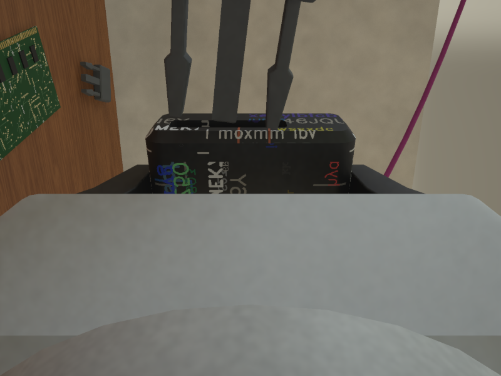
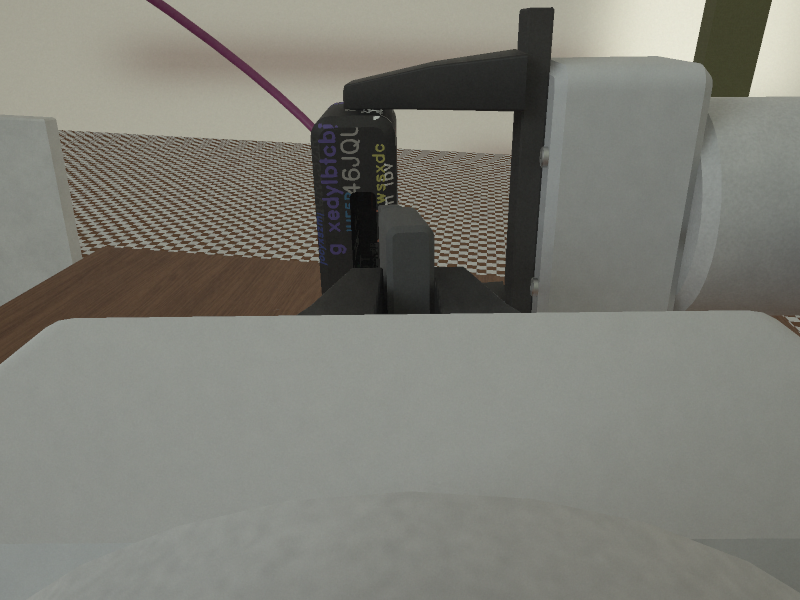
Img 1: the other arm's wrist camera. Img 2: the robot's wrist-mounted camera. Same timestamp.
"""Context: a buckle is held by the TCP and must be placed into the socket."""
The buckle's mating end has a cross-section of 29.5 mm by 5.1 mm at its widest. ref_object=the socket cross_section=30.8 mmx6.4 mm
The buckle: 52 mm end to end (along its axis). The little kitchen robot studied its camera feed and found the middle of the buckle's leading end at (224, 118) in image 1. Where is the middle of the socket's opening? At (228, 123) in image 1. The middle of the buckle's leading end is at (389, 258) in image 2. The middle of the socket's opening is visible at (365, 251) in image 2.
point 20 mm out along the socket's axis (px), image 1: (226, 43)
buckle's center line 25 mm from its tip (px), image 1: (235, 9)
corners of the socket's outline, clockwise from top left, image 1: (172, 120), (285, 120), (287, 127), (167, 127)
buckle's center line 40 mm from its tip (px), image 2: (405, 303)
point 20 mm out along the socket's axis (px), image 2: (360, 281)
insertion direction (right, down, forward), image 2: [0.00, -0.41, 0.91]
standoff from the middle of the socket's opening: 0.3 cm
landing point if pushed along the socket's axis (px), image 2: (390, 253)
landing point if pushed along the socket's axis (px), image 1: (224, 131)
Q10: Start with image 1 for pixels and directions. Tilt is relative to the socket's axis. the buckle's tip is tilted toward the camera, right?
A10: no
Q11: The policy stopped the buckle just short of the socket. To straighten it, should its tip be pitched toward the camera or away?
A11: Its tip should be pitched toward the camera.
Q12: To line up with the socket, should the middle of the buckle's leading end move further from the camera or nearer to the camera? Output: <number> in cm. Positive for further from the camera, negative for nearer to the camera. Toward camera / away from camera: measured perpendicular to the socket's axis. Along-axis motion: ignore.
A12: 0.6
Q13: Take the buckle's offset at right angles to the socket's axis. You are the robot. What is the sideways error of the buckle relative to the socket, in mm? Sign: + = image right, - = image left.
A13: -1 mm
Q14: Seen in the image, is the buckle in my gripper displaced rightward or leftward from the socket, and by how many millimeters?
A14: Leftward, 1 mm
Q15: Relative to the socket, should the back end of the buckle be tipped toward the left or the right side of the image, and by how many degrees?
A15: Toward the left side, 7 degrees
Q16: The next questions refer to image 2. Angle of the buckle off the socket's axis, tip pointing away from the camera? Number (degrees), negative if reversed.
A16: 8
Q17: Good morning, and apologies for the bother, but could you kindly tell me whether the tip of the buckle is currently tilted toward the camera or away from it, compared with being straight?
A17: Away
